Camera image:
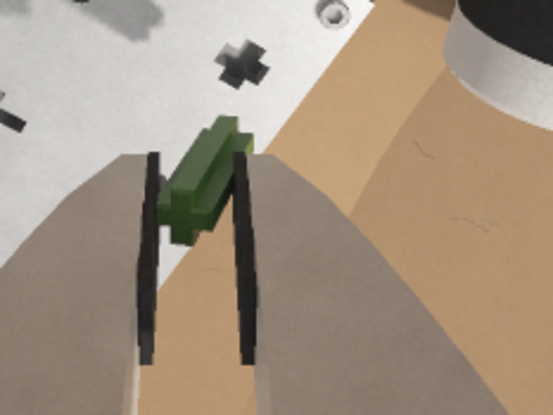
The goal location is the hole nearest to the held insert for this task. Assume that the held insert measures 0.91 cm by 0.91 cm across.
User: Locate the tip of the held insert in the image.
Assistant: (228, 139)
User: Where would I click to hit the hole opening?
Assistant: (242, 64)
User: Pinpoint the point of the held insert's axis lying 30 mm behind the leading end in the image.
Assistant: (186, 210)
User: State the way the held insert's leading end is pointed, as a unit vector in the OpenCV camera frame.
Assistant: [0.24, -0.31, 0.92]
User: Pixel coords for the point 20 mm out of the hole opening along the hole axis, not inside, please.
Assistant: (245, 113)
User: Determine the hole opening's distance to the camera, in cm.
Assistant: 20.5 cm
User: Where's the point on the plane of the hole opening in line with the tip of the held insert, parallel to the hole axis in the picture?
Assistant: (226, 74)
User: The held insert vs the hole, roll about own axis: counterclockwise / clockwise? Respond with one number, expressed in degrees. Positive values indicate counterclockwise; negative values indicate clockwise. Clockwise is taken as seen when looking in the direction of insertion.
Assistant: 31.9
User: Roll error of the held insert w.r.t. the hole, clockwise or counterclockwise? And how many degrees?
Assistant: counterclockwise, 31.9°
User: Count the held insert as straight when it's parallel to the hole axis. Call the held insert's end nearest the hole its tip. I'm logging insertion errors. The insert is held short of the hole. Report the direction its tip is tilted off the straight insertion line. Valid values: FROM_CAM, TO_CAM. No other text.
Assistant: FROM_CAM
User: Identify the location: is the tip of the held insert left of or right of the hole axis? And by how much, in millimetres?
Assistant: left, 3.0 mm
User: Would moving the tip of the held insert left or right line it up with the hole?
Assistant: right
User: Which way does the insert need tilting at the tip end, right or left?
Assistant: Left
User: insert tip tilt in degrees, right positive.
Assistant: 12.6
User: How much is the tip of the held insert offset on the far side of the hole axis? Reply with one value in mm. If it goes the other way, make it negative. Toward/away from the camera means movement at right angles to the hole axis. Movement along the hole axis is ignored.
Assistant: 1.9
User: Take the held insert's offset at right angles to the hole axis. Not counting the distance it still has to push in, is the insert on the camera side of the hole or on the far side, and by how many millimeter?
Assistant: On the far side, 1.9 mm.
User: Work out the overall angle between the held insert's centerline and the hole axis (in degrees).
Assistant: 15.7°
